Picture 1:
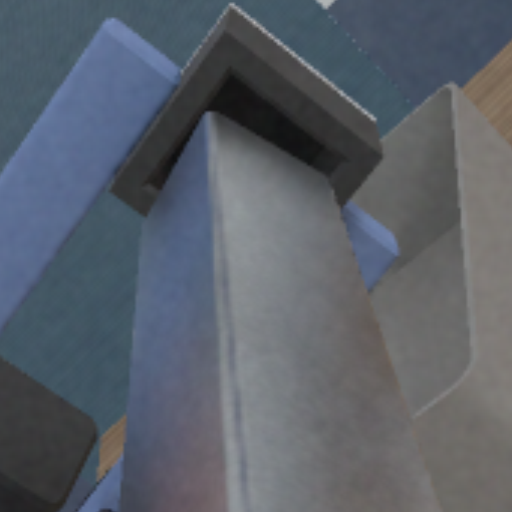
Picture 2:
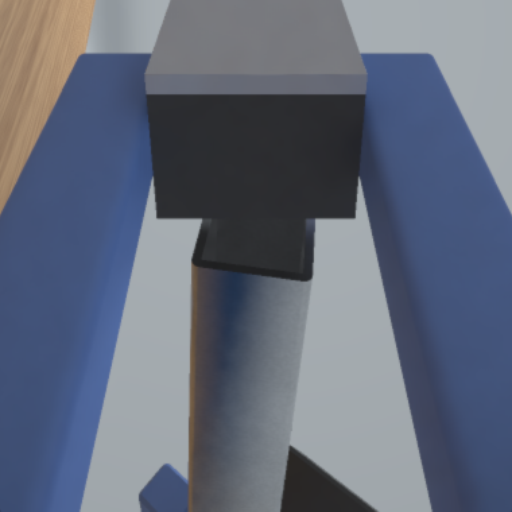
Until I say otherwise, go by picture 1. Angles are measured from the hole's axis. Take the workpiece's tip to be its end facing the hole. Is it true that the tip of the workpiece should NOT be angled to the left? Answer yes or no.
yes
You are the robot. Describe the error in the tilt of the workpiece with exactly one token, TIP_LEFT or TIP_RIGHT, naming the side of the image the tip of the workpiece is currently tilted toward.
TIP_LEFT
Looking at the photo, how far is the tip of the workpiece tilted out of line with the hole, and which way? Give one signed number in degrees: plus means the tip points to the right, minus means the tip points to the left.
-4°
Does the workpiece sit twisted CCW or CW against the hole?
It sits twisted 7° CCW.
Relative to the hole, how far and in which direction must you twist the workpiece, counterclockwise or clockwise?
Twist it 7° clockwise.
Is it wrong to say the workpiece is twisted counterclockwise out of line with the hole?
No
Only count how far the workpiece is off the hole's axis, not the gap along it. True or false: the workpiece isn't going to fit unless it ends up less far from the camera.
True
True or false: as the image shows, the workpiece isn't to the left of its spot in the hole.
False
